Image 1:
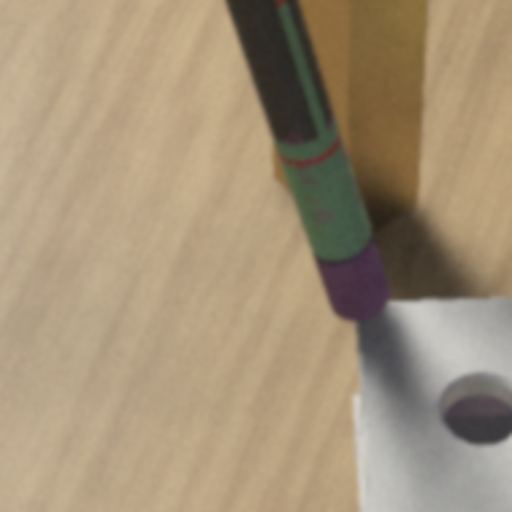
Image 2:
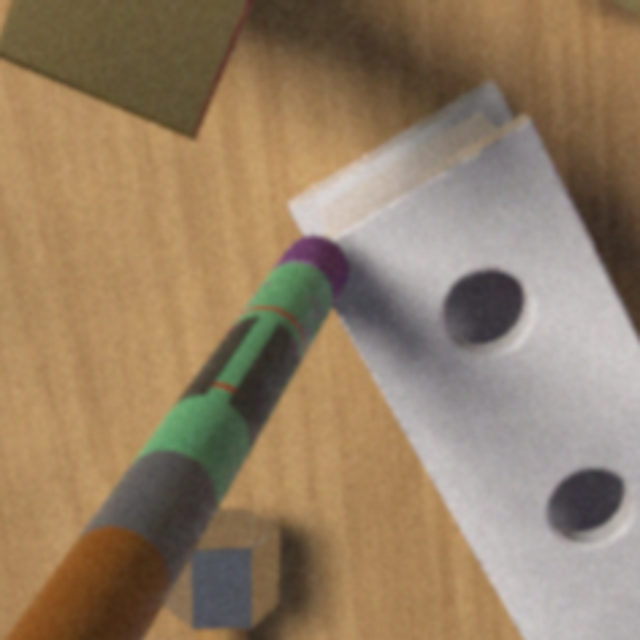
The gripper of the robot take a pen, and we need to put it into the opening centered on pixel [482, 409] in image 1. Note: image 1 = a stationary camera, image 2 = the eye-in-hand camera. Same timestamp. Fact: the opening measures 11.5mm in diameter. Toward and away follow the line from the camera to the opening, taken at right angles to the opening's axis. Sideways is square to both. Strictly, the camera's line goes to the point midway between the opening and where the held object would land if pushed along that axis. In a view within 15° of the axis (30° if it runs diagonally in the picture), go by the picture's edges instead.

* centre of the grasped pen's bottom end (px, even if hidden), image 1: (361, 302)
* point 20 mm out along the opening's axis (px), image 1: (491, 329)
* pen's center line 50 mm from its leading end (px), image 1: (276, 44)
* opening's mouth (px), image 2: (488, 313)
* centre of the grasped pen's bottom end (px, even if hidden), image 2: (316, 267)
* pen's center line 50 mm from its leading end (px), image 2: (233, 395)
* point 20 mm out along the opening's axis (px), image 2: (517, 362)
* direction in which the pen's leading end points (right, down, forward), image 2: [0.26, -0.46, 0.85]
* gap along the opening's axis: 2.0 mm
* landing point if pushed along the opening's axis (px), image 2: (315, 263)
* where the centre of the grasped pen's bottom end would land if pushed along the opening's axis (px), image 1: (361, 311)

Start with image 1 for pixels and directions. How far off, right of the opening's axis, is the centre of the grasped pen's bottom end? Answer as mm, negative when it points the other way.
-18.3

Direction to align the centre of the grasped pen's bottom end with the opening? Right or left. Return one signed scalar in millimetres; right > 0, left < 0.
+18.3

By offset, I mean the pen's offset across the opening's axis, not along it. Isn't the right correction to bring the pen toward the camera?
Yes

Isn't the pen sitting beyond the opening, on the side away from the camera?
Yes

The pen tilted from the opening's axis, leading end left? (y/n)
no

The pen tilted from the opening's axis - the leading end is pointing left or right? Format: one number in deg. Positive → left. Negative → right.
-14

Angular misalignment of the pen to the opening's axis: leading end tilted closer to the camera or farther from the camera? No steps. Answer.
closer

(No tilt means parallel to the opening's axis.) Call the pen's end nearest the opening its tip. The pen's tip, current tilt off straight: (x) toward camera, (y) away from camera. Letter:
x
